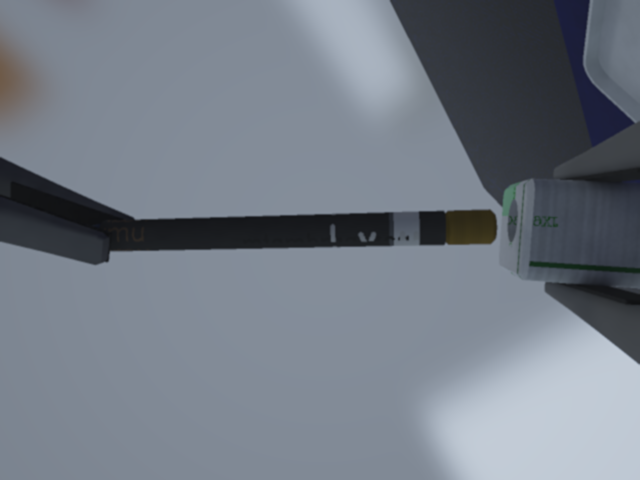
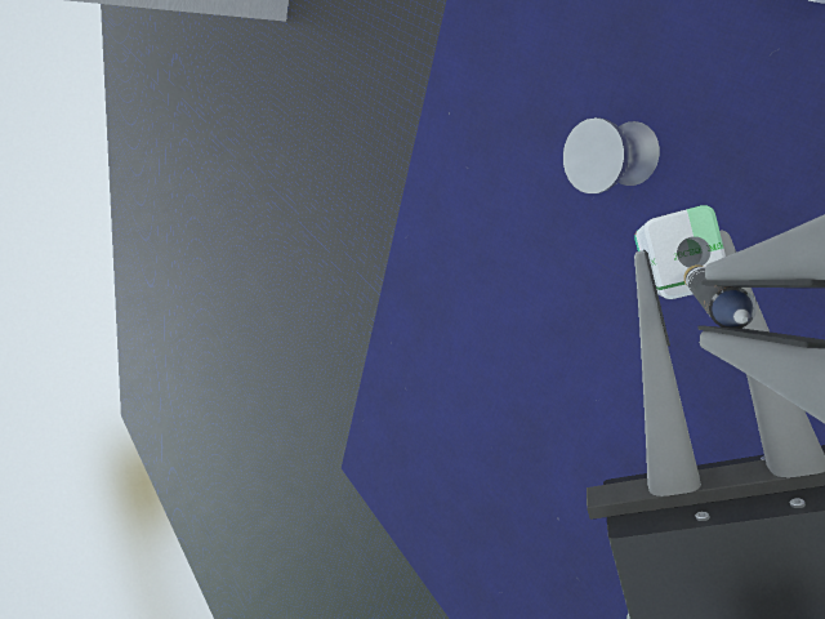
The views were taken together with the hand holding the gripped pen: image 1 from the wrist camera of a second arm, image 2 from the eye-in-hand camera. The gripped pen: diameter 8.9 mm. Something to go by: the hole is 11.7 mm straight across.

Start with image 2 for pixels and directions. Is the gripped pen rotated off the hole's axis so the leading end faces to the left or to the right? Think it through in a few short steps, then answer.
Leading end at (696, 277)
50 mm back along its center line: (709, 287)
If it were straight, that would be at (722, 280)
The difference has a component of 13.6 px to the left
At about 3.78 px/mm, that's 13.6 / 3.78 = 3.6 mm
Its back end leans asin(3.6 / 50) = 4° that way, so its leading end points to the right
So: Right
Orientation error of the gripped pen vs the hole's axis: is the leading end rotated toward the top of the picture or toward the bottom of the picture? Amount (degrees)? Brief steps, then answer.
Leading end at (696, 277)
50 mm back along its center line: (709, 287)
If it were straight, that would be at (722, 280)
The difference has a component of 7.7 px toward the bottom of the picture
At about 3.47 px/mm, that's 7.7 / 3.47 = 2.2 mm
Its back end leans asin(2.2 / 50) = 3° that way, so its leading end points toward the top of the picture
So: Up, 3°
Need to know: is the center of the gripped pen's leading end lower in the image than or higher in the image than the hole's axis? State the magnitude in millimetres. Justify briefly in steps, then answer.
Leading end at (696, 277), hole at (693, 252)
Gap along the axis ≈ 6.1 mm
Pushed straight in, it lands at (694, 276)
Its miss has a component of 24.5 px toward the bottom of the picture
Scale that way ≈ 2.7 px/mm
Offset = 24.5 / 2.7 = 9.1 mm
So: Lower, 9.1 mm
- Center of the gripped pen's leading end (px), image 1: (494, 226)
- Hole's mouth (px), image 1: (512, 220)
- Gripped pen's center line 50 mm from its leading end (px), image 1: (300, 231)
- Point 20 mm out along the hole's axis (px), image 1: (436, 216)
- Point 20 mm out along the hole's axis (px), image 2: (702, 251)
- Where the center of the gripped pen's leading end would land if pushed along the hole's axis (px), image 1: (519, 228)
